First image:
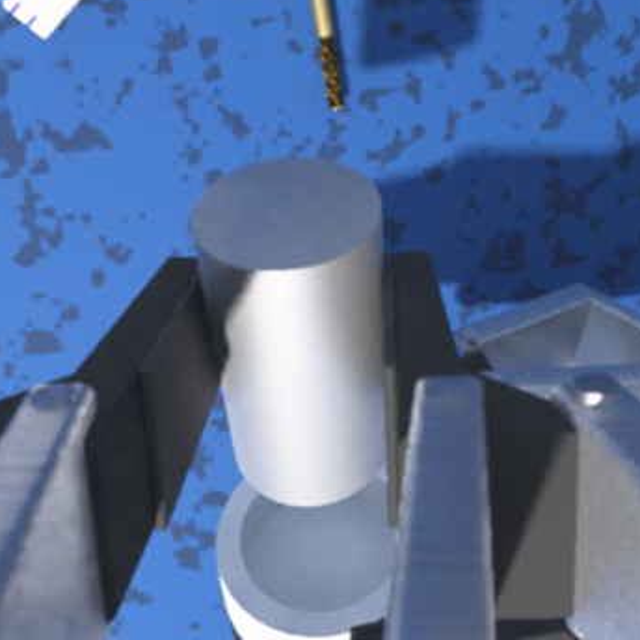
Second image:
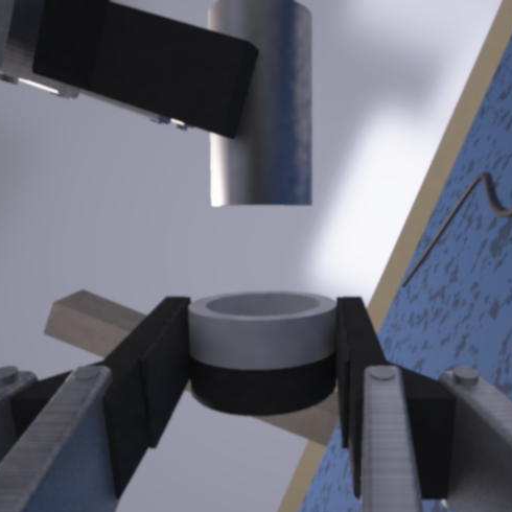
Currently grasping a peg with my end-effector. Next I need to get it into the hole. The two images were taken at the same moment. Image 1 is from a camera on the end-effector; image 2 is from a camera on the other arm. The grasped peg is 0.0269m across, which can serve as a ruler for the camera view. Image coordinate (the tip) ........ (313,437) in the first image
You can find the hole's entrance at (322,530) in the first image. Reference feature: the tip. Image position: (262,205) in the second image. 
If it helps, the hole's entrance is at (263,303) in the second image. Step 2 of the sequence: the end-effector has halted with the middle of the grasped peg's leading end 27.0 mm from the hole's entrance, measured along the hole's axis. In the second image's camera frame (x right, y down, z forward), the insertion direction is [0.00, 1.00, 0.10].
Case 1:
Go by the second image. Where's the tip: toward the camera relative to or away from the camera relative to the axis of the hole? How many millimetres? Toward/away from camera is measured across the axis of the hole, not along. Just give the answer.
toward, 0.1 mm
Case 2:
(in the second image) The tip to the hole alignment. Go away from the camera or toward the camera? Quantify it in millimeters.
away, 0.1 mm
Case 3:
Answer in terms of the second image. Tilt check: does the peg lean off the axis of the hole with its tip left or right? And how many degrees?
0 deg
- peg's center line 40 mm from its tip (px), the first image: (292,259)
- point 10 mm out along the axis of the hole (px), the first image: (319,497)
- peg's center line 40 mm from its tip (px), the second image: (261,53)
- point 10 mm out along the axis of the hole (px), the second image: (263,267)
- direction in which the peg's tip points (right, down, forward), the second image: [0.00, 1.00, 0.09]
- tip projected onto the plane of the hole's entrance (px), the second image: (263,303)
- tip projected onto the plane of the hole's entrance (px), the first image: (323,530)
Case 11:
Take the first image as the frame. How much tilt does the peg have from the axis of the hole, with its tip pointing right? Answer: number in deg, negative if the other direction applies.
0
